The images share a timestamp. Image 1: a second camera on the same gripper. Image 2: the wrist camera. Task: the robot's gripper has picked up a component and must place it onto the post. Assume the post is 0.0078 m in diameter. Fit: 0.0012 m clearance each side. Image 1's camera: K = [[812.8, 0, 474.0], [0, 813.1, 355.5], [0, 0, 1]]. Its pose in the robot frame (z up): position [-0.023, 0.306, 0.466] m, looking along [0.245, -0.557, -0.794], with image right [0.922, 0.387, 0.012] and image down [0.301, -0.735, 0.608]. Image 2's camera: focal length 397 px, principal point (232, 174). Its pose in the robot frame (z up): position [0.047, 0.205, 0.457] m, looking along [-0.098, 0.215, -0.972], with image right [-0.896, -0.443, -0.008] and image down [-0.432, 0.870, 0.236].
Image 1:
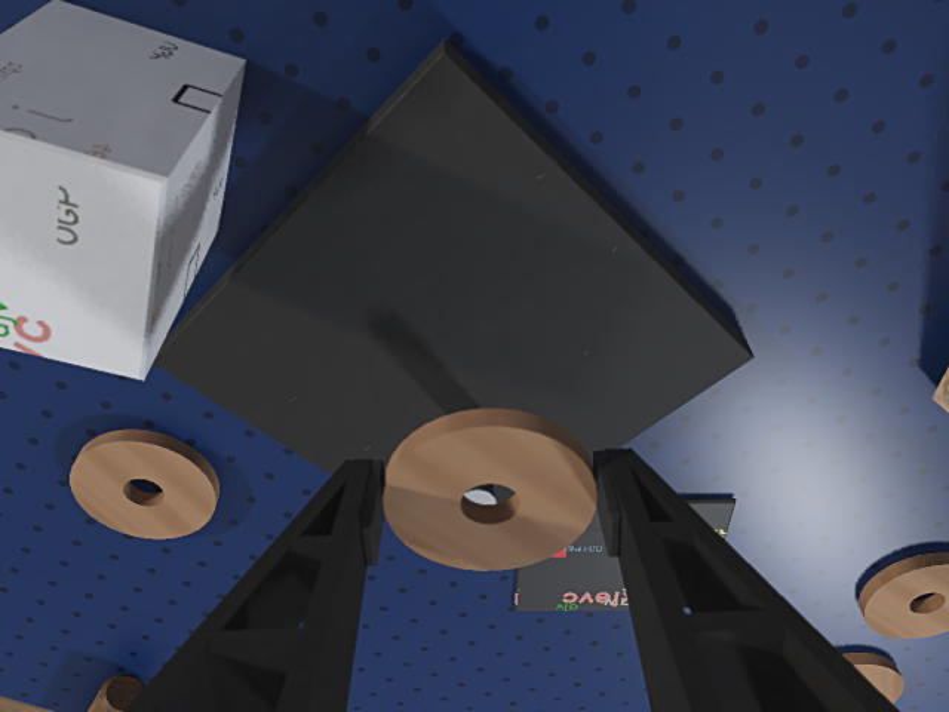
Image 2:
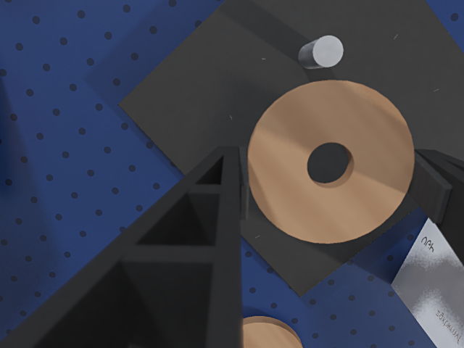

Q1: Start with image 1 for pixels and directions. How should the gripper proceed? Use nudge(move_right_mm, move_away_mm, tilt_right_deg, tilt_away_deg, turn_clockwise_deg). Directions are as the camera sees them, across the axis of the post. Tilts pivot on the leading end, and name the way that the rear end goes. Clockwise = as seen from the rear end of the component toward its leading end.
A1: nudge(-2.4, 25.2, 0, -1, 0)
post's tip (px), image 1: (477, 503)
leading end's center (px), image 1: (489, 484)
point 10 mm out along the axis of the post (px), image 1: (478, 540)
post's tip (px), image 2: (328, 51)
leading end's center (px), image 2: (325, 161)
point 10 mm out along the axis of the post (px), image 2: (337, 48)
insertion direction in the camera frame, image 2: [0.01, -0.24, 0.97]
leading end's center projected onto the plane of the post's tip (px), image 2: (310, 147)
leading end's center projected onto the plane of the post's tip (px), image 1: (486, 412)
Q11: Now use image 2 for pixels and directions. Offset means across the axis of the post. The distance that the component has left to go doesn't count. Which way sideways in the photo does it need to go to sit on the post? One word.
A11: right
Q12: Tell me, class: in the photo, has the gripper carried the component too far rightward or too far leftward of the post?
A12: It has carried it too far leftward.
